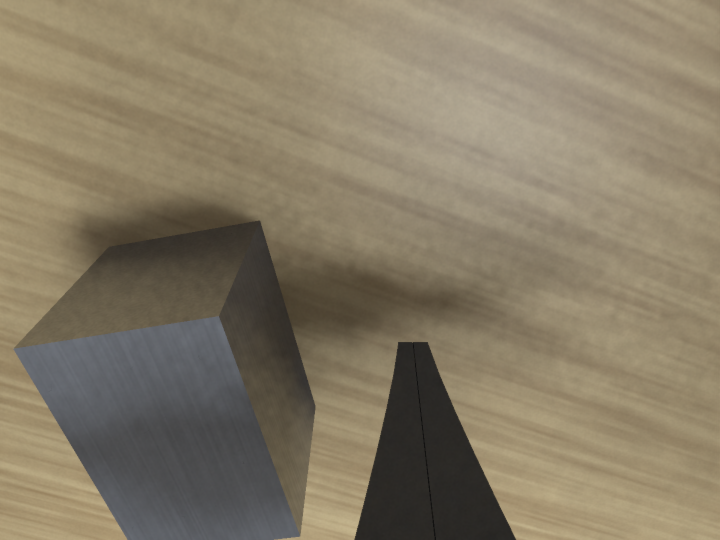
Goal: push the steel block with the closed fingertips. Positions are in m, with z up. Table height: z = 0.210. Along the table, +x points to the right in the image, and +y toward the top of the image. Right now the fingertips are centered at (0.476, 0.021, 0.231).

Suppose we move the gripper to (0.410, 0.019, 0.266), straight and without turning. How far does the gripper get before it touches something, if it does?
About 0.028 m

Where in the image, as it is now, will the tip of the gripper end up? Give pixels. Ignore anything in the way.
(40, 489)

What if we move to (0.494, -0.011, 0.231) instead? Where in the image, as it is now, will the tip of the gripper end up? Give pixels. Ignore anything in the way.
(478, 457)

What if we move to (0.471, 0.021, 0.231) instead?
(389, 354)

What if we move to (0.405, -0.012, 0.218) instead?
(145, 422)

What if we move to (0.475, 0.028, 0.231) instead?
(409, 328)
